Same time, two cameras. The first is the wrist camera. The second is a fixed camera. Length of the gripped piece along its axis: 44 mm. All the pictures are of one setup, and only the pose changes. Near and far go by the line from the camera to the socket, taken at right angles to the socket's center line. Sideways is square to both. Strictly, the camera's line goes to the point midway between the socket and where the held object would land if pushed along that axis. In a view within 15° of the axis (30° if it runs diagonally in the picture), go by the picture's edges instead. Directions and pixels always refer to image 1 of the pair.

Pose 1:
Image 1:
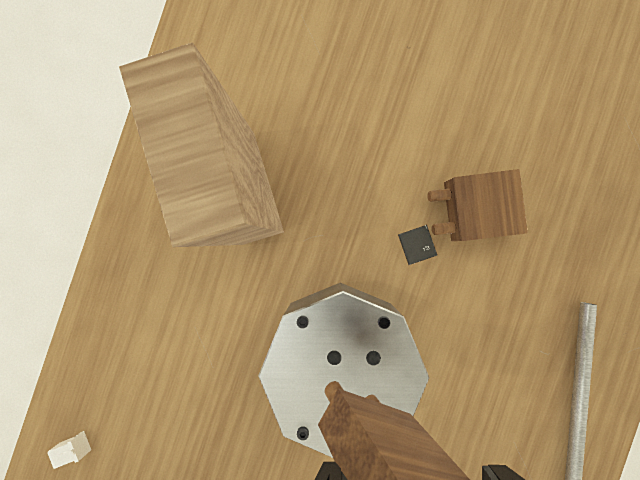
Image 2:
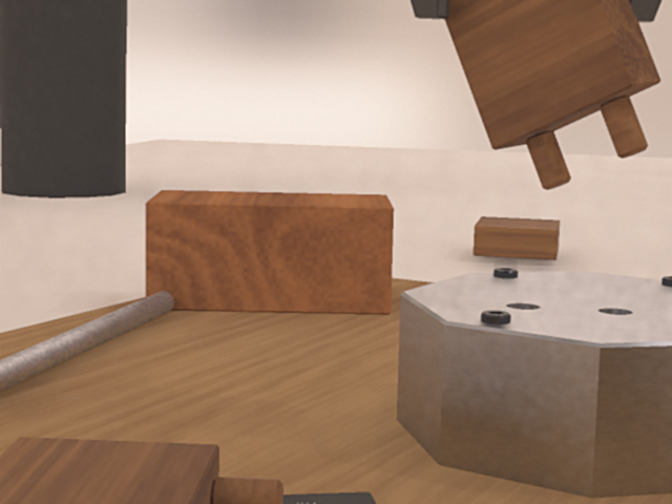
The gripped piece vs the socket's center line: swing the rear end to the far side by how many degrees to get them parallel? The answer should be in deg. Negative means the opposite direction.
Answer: -14

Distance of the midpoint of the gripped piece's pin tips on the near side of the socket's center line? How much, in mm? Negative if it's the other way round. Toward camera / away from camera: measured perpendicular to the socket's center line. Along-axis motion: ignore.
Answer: -1.0

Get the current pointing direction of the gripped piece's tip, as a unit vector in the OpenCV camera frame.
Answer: [-0.36, -0.16, 0.92]

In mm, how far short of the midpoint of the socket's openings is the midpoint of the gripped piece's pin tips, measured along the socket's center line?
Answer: 26.5 mm

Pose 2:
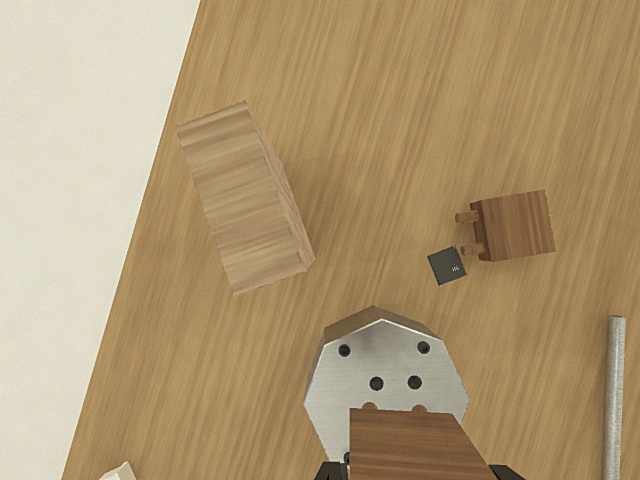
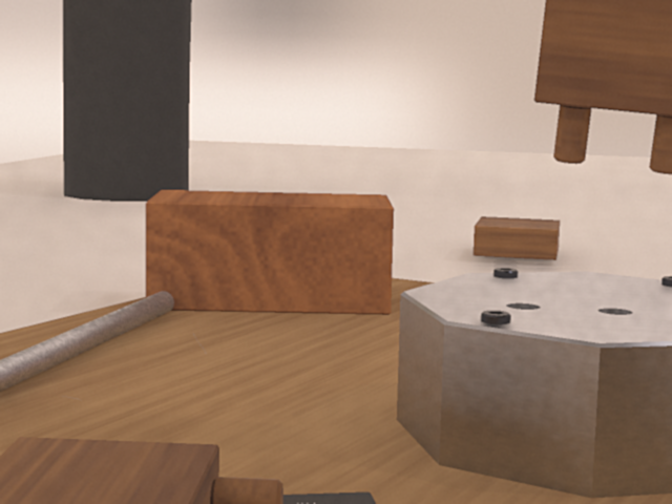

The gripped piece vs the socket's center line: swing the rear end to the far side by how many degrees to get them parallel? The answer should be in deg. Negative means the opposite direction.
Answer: 5

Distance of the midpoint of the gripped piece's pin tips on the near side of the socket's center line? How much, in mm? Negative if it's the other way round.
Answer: 6.8

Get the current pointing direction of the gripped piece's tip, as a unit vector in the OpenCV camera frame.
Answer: [0.10, 0.07, 0.99]

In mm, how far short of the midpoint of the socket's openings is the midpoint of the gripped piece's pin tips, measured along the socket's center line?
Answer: 27.8 mm

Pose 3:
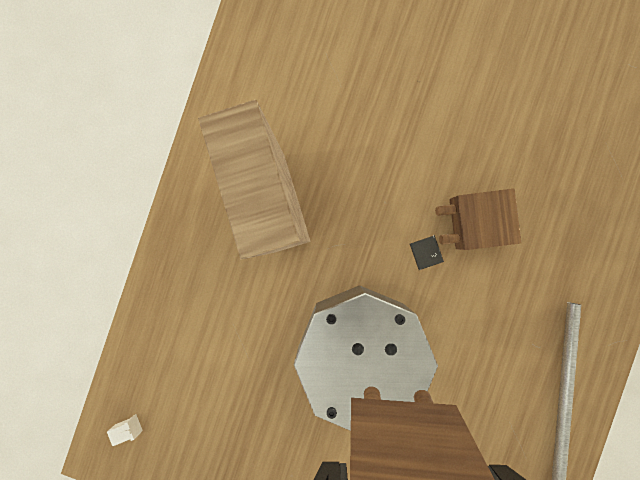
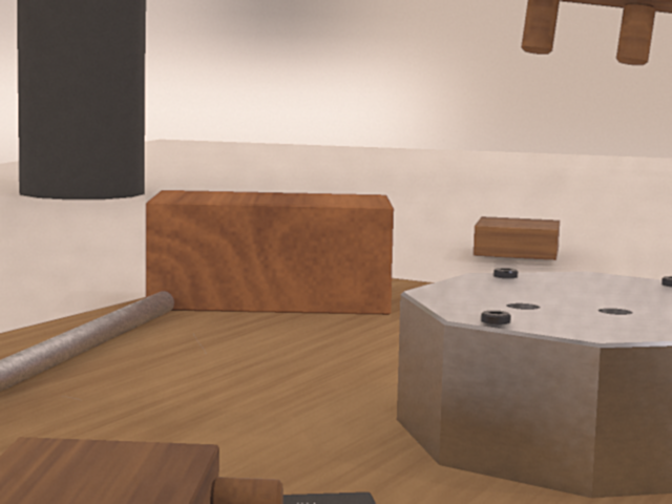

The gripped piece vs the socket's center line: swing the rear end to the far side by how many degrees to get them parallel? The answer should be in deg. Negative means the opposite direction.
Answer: -4

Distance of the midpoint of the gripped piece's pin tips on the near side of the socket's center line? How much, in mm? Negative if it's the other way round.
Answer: 2.3

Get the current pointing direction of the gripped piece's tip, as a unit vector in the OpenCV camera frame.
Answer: [0.12, -0.12, 0.99]

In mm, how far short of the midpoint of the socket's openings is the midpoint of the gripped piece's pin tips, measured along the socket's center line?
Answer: 47.4 mm
